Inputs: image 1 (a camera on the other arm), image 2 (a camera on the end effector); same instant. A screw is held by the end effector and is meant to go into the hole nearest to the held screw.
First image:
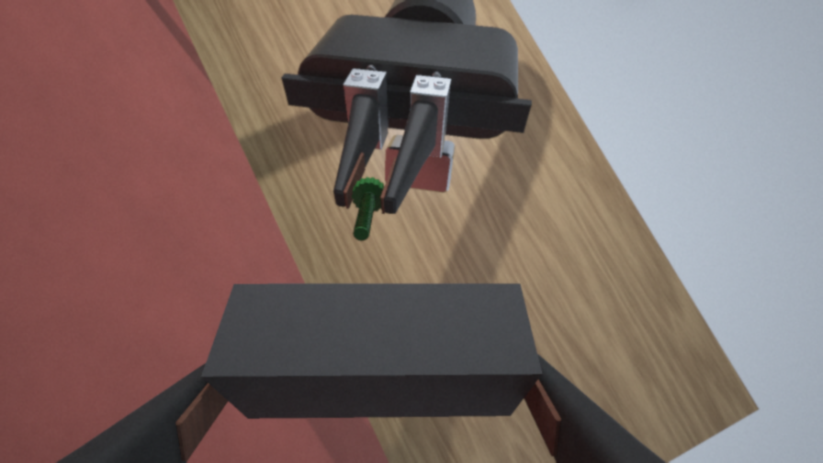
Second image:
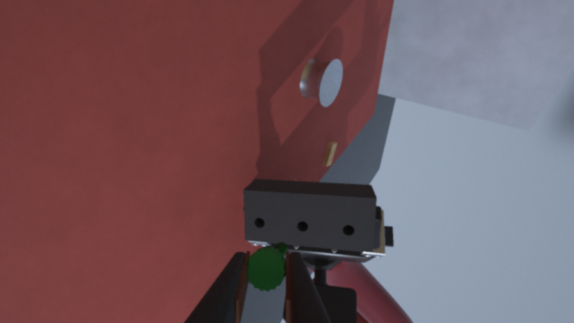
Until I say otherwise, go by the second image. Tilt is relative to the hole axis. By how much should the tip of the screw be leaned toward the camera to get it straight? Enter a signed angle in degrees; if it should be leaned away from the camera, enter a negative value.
16.5°

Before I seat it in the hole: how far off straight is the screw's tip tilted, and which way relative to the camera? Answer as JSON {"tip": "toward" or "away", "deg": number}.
{"tip": "away", "deg": 16.5}

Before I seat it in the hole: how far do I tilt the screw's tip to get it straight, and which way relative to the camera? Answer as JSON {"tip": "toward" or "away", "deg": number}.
{"tip": "toward", "deg": 16.5}

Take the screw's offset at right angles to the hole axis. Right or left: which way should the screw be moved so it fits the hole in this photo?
right
